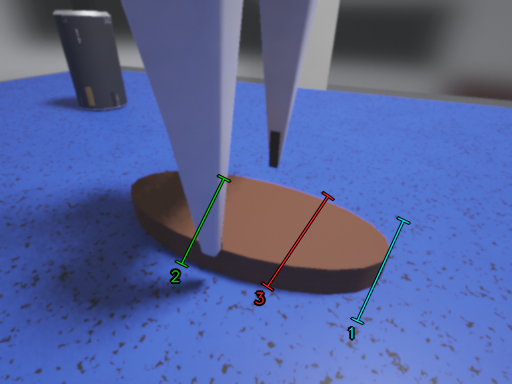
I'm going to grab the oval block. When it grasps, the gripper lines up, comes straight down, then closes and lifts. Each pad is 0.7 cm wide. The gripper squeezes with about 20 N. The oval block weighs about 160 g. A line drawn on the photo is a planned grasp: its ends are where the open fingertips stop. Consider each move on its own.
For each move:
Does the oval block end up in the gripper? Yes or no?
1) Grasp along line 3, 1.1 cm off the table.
Yes
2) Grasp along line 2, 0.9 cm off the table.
Yes
